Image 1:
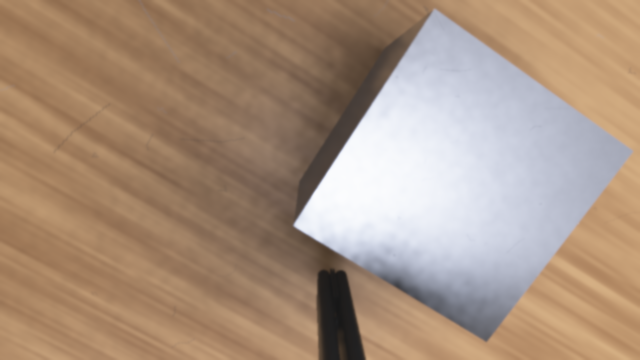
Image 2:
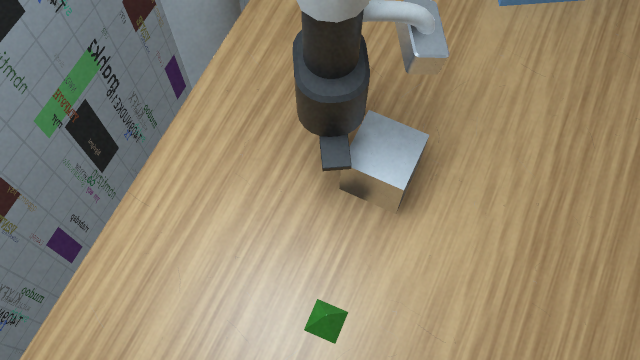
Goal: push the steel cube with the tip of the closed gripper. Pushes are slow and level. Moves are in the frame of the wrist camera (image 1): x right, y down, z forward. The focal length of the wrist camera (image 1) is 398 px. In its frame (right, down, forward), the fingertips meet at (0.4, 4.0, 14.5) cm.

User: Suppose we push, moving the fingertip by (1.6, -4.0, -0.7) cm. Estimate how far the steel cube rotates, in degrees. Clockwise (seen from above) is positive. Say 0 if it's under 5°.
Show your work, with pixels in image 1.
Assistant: The push goes from (331, 288) to (377, 179).
In image 1, it goes mostly up.
The center of mass is at (426, 169). Projected to the push's height, it's at (413, 162).
The push's line passes left of the center of mass.
Pushing up, left of the center of mass, turns it clockwise.
Answer: 14

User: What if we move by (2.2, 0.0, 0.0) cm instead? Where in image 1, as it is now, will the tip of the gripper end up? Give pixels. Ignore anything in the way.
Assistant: (392, 288)

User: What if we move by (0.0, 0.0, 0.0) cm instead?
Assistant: (331, 288)

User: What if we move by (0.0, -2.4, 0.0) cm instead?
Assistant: (331, 223)

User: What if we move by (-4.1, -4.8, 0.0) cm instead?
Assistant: (218, 157)

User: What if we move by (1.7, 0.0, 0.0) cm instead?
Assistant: (378, 288)
